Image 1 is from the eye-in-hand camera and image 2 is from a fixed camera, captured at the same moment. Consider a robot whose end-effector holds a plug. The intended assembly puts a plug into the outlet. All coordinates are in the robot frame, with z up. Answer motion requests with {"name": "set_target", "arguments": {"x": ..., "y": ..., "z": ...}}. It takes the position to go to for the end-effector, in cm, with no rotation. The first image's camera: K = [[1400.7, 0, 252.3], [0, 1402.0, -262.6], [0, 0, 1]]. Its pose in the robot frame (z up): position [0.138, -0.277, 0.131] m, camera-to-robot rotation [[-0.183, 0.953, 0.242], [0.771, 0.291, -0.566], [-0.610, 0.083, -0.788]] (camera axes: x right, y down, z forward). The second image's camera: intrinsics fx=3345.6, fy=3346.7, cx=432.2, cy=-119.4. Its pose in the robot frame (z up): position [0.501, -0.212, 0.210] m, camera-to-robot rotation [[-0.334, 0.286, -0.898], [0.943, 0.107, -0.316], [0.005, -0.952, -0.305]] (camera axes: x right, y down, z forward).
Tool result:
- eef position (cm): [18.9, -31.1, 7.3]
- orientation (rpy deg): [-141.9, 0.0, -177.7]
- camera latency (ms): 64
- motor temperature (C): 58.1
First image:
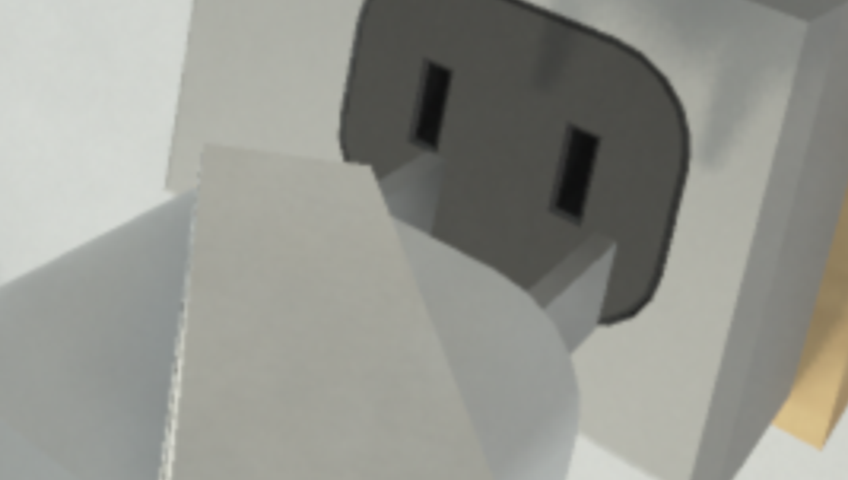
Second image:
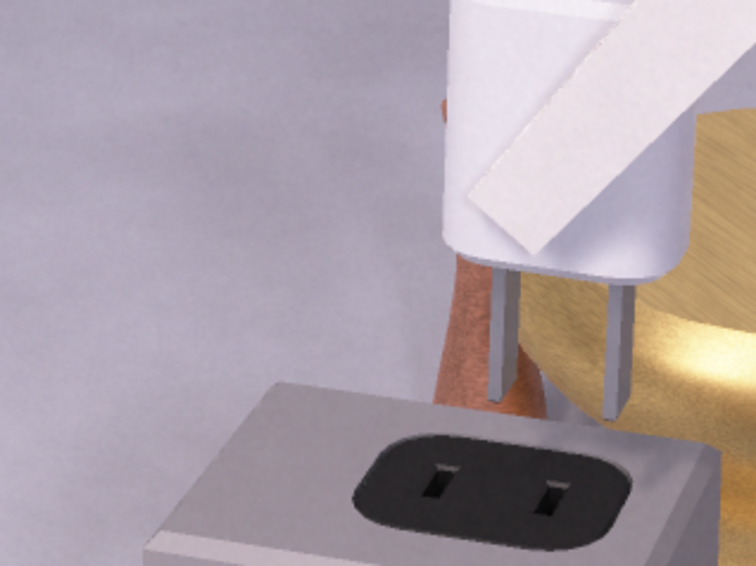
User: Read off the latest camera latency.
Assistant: 64 ms

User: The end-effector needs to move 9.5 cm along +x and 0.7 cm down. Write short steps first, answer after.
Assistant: Now at [18.9, -31.1, 7.3]
Move by [9.5, 0.0, -0.7]
x: 18.9 + 9.5 = 28.4
y: -31.1 + 0.0 = -31.1
z: 7.3 - 0.7 = 6.6
Final answer: {"name": "set_target", "arguments": {"x": 28.4, "y": -31.1, "z": 6.6}}
